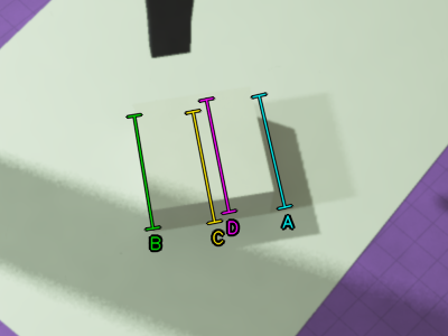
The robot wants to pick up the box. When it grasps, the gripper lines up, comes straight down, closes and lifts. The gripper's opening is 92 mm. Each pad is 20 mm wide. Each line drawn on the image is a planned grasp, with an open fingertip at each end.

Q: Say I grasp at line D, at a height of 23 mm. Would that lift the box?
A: Yes.
